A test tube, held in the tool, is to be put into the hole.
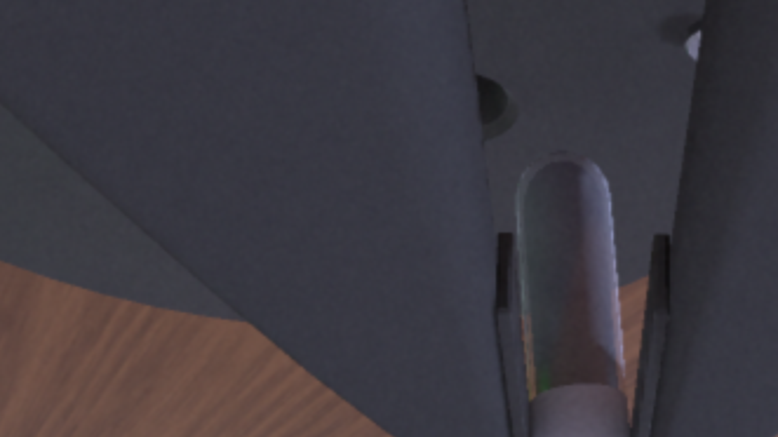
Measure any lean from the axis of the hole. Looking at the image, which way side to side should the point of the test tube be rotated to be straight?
Right
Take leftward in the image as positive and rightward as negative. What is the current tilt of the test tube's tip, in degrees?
5°
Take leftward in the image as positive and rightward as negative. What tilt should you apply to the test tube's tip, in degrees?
-5°
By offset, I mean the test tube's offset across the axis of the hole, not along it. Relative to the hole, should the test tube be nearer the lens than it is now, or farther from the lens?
Farther
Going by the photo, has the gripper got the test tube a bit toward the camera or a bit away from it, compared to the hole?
A bit toward the camera, 4 mm.
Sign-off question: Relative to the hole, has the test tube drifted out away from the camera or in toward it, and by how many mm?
In toward the camera, 4 mm
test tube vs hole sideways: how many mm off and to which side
10 mm, right
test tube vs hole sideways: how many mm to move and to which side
10 mm, left
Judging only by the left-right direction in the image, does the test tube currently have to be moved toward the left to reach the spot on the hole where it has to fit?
Yes
